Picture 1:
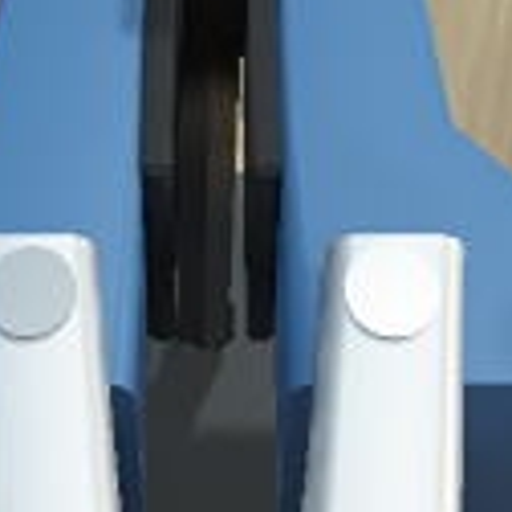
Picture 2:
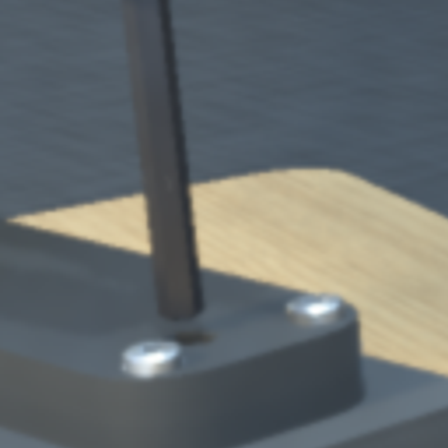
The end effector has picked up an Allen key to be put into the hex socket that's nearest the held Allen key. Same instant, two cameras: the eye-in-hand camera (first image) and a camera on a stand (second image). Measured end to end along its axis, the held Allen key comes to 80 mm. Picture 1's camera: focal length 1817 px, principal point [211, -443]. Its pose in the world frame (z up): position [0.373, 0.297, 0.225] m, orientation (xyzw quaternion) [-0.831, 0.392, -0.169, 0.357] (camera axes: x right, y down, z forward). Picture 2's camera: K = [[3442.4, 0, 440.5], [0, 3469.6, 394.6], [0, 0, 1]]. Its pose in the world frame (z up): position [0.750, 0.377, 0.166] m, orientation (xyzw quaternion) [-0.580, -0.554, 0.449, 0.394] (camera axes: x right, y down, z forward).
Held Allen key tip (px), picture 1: [203, 325]
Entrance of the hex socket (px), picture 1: [203, 321]
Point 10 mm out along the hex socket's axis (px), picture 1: [203, 265]
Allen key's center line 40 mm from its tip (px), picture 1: [209, 54]
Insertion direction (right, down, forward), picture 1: [0.00, 0.73, 0.69]
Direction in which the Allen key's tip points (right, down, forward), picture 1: [-0.01, 0.73, 0.68]
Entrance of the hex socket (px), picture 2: [191, 337]
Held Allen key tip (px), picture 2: [181, 314]
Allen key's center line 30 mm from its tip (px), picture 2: [146, 13]
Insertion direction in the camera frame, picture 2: [0.09, 0.95, 0.29]
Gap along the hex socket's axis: 2 mm
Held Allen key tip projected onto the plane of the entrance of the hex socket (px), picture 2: [184, 335]
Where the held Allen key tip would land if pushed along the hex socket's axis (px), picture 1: [203, 336]
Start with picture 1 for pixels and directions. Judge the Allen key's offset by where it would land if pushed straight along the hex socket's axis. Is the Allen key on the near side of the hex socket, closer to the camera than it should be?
Yes
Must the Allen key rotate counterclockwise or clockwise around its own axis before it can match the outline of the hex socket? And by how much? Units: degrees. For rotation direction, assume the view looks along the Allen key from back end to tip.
Counterclockwise, 1°
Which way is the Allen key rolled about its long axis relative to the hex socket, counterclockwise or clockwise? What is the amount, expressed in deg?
Clockwise, 1°
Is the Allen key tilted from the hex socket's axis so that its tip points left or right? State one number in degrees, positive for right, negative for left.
-1
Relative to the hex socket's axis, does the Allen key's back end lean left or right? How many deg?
Right, 1°
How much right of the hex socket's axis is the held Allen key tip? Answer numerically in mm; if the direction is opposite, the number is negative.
0
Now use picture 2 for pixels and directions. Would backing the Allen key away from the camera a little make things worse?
Yes
